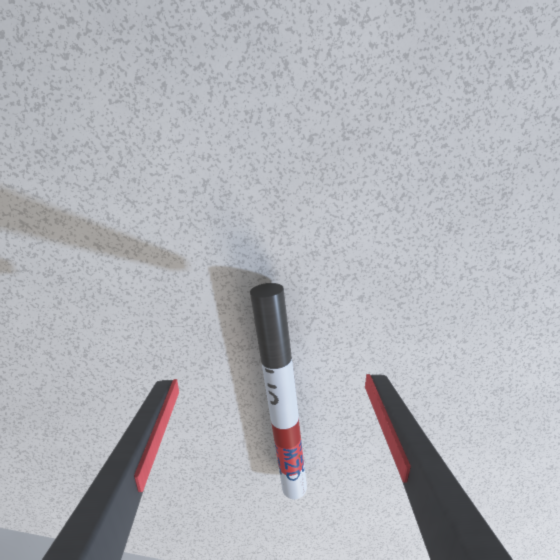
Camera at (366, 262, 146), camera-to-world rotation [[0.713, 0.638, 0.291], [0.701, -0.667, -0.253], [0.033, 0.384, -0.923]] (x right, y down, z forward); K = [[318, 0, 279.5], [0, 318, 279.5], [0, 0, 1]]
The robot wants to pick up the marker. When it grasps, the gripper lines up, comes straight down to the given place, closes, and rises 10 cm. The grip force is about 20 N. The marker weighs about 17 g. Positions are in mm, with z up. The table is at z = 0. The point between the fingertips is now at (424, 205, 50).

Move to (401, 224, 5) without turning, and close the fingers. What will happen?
The fingers miss it, and close on air.

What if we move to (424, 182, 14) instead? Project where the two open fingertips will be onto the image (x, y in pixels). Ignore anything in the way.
(169, 361) and (311, 357)

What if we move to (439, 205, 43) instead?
(214, 391) and (385, 386)

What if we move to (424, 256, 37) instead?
(273, 279) and (459, 276)

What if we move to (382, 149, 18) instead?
(53, 359) and (202, 355)

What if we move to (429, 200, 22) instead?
(198, 356) and (347, 352)

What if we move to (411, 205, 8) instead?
(180, 311) and (324, 308)
